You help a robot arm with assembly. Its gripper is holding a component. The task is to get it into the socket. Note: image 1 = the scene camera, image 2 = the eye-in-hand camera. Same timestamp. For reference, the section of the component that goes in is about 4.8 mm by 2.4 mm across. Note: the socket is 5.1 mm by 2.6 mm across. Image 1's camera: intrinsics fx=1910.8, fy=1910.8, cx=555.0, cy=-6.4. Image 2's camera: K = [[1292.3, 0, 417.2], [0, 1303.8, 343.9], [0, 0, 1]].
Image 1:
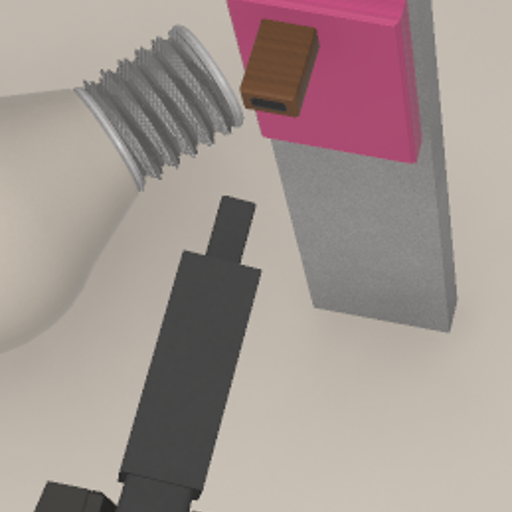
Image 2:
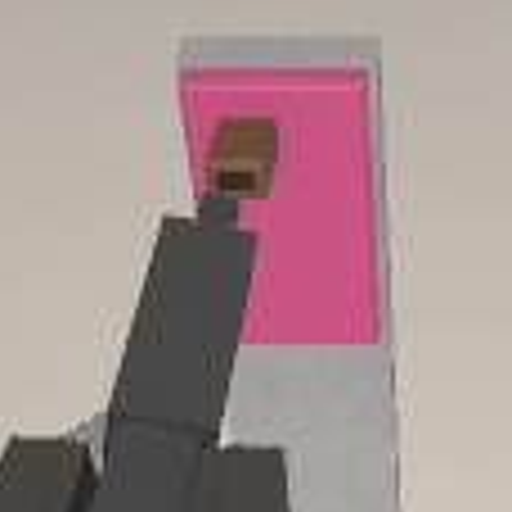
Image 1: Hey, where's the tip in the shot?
(239, 201)
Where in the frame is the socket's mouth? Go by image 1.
(268, 104)
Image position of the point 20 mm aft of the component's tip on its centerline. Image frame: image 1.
(199, 342)
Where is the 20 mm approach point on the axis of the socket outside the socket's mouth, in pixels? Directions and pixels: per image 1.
(230, 227)
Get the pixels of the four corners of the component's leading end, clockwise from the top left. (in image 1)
(222, 194), (257, 203), (255, 208), (221, 199)
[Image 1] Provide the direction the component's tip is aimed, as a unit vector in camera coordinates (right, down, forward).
[0.19, -0.89, 0.41]
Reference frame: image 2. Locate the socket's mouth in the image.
(235, 182)
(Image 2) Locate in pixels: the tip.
(220, 202)
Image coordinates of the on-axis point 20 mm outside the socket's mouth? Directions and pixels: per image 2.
(209, 266)
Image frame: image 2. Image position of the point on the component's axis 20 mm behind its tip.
(191, 318)
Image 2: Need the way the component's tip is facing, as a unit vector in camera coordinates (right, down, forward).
[0.05, -0.70, 0.71]
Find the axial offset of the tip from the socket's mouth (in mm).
20
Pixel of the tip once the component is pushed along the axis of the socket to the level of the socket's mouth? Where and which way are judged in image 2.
(245, 122)
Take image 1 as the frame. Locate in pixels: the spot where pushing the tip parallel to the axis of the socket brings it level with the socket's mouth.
(277, 77)
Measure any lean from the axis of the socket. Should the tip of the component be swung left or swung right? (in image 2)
It should be swung right.
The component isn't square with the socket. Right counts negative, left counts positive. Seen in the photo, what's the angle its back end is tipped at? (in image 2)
-2°
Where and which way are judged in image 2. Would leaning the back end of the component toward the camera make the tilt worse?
No
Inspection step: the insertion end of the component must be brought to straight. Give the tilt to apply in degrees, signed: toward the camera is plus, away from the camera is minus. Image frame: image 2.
-6°
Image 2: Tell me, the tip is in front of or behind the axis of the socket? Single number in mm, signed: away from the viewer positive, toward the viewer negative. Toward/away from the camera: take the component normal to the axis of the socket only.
-9
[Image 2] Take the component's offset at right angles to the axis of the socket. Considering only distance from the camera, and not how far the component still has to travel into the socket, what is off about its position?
It is too close to the camera
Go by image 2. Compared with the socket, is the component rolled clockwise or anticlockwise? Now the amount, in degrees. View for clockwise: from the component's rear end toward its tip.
Can't tell exactly from this view: somewhere between 34° clockwise and 3° clockwise. A closer look or another angle would help.
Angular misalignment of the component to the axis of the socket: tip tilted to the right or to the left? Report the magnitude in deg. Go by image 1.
2° left
